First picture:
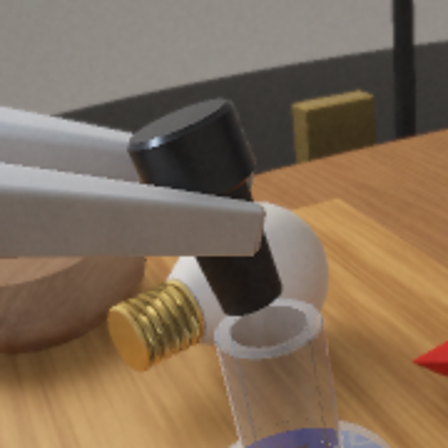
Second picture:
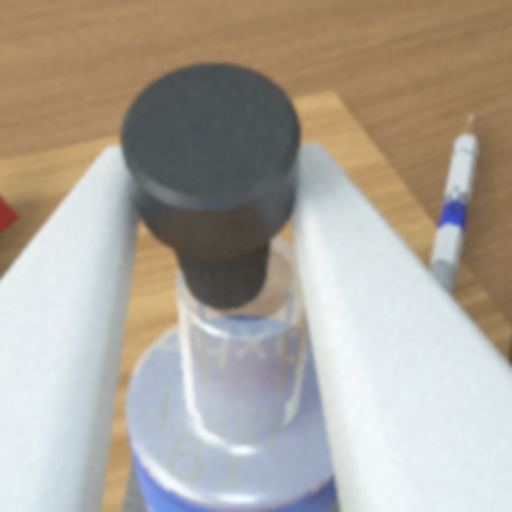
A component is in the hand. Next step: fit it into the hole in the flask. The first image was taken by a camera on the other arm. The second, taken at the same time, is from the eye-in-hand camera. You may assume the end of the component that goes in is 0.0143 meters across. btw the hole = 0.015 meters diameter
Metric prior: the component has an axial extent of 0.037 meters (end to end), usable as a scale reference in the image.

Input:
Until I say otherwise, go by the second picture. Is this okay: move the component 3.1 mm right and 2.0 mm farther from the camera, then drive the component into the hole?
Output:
Not yet. Tilt the component's back end 2.3° right and 11.0° farther from the camera, pivoting on its tip. Then make that move, and guide it straight in.

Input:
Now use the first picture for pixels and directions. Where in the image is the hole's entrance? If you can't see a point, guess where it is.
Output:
(268, 325)

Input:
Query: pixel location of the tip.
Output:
(252, 297)

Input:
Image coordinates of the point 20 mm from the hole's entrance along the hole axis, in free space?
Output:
(249, 230)

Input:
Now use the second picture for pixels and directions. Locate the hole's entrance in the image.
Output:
(246, 280)

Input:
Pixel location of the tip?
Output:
(225, 272)

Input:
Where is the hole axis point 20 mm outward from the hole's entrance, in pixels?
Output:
(248, 193)

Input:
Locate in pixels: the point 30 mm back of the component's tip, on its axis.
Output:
(213, 160)

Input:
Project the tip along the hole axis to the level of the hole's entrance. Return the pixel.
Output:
(225, 291)

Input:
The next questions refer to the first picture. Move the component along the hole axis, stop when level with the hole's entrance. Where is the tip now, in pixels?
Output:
(257, 319)
